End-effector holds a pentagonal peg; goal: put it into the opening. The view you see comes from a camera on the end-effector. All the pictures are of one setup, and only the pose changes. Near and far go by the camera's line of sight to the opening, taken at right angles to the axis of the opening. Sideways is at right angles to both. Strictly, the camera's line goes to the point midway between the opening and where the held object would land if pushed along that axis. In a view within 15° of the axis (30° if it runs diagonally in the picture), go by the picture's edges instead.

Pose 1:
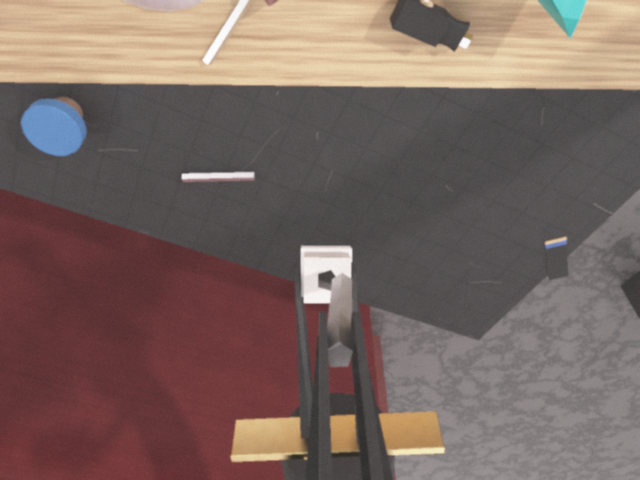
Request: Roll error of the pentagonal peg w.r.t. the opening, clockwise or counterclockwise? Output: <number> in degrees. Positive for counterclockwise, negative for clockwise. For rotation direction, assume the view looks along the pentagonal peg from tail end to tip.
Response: 20
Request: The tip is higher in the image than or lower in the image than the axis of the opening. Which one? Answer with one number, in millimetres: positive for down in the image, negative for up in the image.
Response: -1.0
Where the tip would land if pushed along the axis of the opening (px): (340, 277)

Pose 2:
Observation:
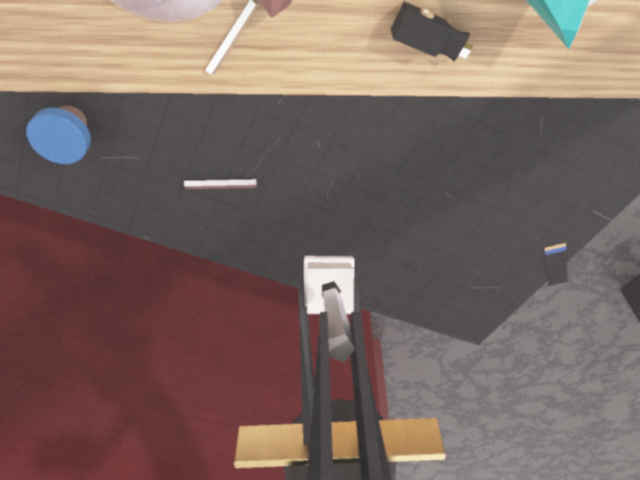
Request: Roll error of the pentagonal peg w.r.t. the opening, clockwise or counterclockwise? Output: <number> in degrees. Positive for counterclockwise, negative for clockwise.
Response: 0
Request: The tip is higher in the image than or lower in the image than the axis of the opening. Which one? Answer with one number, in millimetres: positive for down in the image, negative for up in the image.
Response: 0.0
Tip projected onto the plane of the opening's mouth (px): (330, 291)

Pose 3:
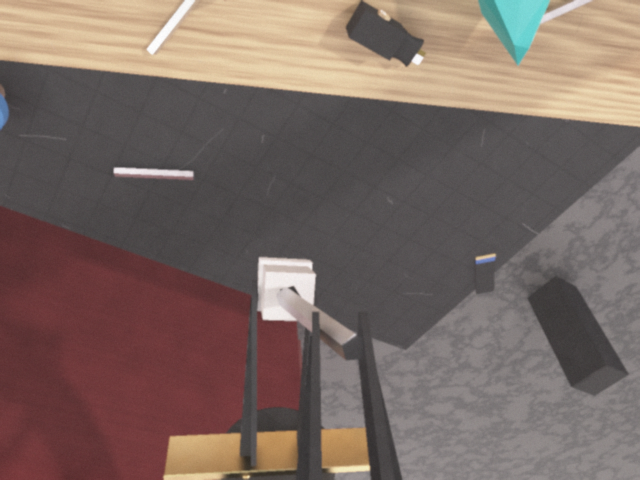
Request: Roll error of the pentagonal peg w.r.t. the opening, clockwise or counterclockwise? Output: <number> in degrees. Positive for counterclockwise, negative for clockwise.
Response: 21
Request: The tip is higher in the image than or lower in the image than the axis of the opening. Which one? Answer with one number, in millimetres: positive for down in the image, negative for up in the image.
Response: -0.2
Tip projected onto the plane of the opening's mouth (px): (285, 296)

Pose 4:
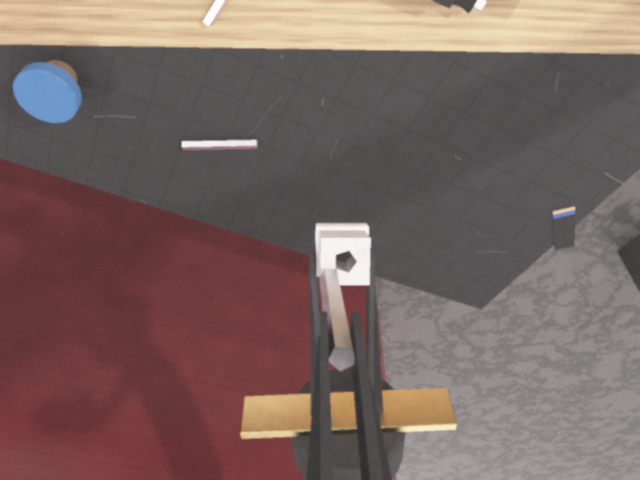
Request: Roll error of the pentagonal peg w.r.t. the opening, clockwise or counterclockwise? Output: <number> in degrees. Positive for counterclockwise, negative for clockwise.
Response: -24
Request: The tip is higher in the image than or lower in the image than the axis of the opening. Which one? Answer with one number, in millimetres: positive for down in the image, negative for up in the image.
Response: 5.7
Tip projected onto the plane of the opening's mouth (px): (329, 276)

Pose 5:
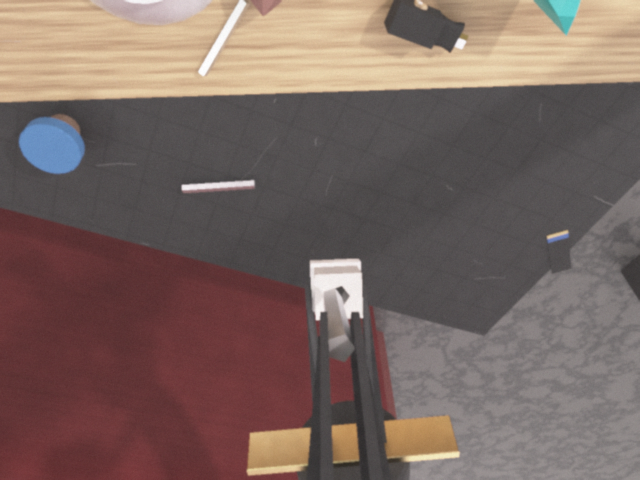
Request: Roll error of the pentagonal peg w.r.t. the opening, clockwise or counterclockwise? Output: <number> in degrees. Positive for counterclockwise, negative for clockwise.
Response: -3
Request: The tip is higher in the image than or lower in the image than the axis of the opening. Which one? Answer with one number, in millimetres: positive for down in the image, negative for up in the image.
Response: -1.4
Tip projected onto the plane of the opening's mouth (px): (330, 293)

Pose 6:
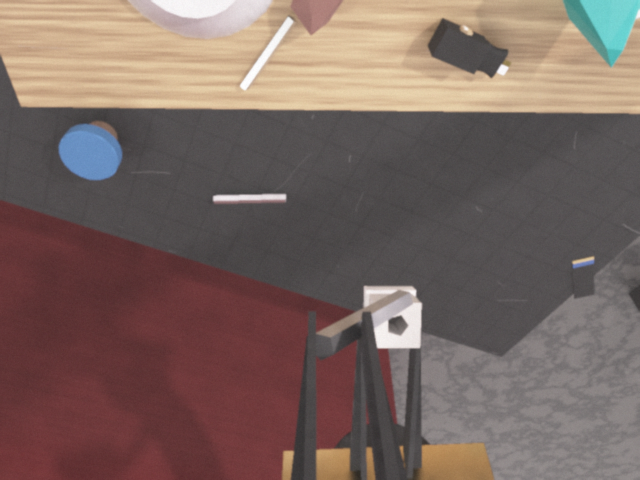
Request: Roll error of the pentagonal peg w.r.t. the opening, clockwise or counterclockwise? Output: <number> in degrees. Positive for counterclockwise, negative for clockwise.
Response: -23
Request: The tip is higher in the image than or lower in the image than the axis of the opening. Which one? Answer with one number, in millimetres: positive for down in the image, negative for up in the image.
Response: -13.7
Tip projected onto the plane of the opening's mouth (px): (398, 292)

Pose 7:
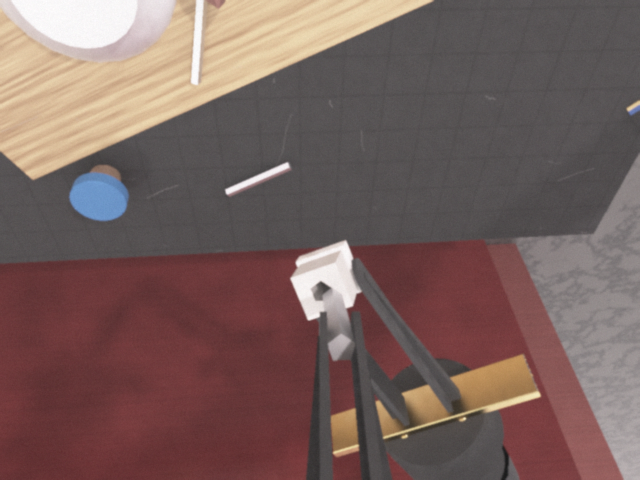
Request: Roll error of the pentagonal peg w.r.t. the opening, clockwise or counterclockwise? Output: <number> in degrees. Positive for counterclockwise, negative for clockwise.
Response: -1
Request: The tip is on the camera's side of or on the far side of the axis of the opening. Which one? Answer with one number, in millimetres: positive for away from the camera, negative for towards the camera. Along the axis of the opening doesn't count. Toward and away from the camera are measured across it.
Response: 0.0
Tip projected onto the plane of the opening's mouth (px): (332, 296)

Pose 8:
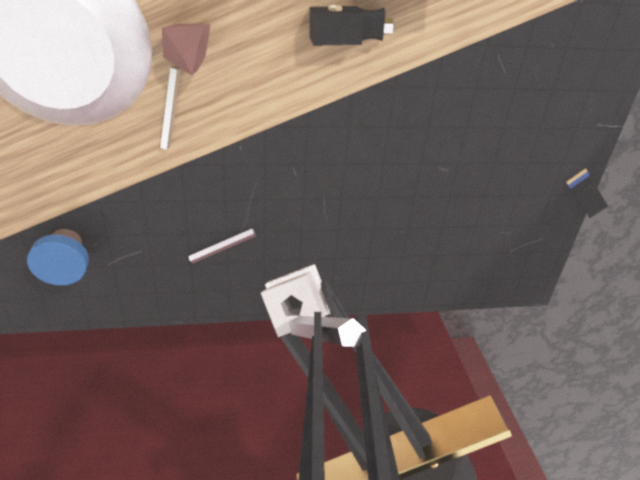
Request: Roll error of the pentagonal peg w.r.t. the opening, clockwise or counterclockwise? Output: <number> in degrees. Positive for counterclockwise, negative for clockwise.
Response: -9
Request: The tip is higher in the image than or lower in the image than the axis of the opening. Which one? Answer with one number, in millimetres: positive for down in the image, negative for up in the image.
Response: 6.9
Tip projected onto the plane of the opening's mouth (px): (299, 324)
